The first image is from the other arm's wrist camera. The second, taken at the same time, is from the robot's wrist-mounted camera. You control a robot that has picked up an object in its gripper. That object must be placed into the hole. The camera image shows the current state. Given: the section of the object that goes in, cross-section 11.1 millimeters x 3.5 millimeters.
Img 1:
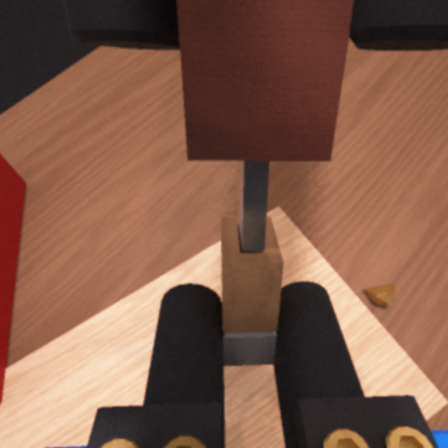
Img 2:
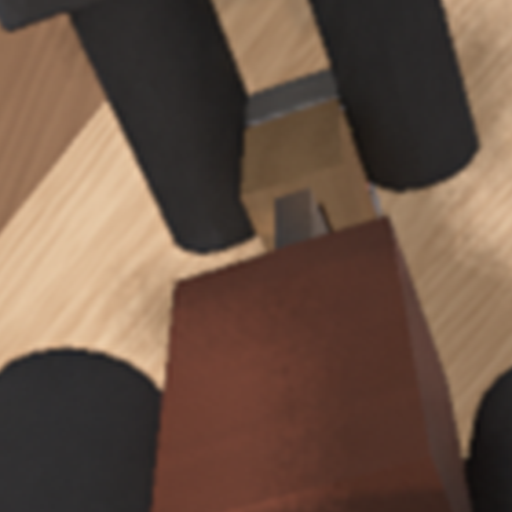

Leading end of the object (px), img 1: (250, 237)
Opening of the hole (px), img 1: (248, 237)
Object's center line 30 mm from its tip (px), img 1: (257, 12)
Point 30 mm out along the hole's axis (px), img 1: (255, 28)
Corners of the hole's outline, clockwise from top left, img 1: (237, 223), (256, 223), (262, 253), (240, 253)
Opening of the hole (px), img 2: (322, 257)
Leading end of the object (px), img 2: (311, 237)
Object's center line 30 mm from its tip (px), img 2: (327, 467)
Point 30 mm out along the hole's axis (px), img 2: (334, 462)
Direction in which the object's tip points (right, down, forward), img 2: [-0.08, -0.68, 0.72]
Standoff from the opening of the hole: 1.7 mm
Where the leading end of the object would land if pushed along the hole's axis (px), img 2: (311, 228)
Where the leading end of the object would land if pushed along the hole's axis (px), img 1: (250, 246)

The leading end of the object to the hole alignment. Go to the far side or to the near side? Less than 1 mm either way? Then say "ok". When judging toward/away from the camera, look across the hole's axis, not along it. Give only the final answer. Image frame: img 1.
Far side

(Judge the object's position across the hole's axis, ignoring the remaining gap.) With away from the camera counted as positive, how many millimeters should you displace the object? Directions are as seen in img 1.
3.4 mm

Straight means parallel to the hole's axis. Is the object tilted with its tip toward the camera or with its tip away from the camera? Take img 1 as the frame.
It's tilted 4° with its tip toward the camera.

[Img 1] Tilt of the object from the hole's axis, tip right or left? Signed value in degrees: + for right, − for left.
0

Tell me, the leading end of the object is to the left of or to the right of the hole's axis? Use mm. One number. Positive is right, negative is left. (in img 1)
0.3

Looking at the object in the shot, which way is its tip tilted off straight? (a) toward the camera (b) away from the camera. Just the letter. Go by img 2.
a

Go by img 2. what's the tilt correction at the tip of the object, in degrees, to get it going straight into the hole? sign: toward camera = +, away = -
-4°
